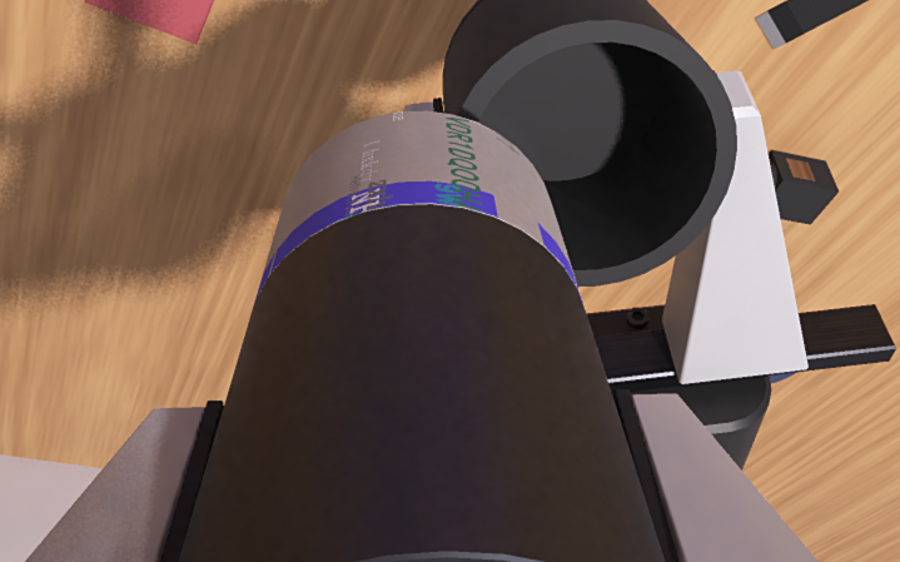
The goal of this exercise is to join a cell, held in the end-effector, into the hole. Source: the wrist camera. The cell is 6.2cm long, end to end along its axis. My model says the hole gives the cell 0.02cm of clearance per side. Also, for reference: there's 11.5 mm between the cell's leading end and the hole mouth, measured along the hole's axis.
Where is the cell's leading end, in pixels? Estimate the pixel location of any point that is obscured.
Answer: (419, 237)
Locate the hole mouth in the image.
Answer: (594, 163)
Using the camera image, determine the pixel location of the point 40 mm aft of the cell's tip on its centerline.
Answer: (422, 486)
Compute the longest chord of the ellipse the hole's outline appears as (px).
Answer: 251 px
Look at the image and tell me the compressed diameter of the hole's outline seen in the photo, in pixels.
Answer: 222 px
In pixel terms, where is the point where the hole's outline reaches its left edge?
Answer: (472, 189)
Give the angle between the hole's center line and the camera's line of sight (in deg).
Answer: 27°
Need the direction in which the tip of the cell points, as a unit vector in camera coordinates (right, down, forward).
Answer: [-0.10, -0.44, 0.89]
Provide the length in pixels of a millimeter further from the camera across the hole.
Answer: 6.7
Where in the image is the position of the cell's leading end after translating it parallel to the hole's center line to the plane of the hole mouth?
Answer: (419, 194)
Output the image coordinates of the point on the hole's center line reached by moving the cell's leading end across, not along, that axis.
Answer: (611, 202)
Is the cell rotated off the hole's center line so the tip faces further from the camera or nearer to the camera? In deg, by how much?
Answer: 0°
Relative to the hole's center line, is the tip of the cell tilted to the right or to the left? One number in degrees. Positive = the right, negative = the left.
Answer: 0
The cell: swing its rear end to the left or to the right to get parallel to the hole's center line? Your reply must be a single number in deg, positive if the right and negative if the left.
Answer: 0
